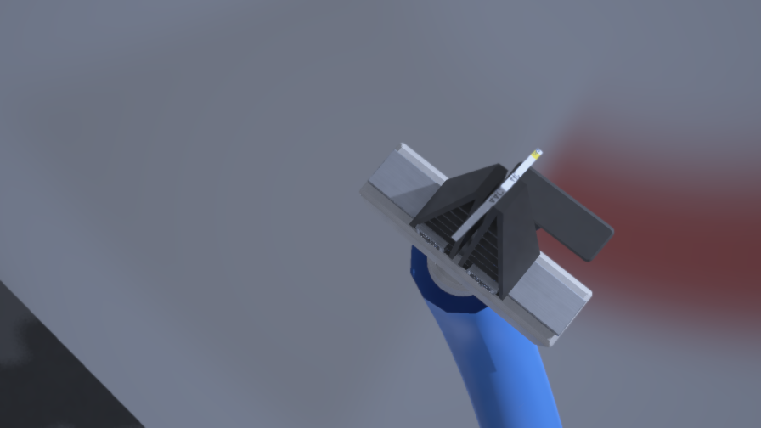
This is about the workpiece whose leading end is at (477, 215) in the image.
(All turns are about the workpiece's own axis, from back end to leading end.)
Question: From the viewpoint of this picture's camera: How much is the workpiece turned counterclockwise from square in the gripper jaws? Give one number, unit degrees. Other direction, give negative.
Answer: -6.0

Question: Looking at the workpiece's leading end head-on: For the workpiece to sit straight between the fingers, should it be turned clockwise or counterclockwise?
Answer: Counterclockwise

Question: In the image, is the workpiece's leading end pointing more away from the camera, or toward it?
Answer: Toward
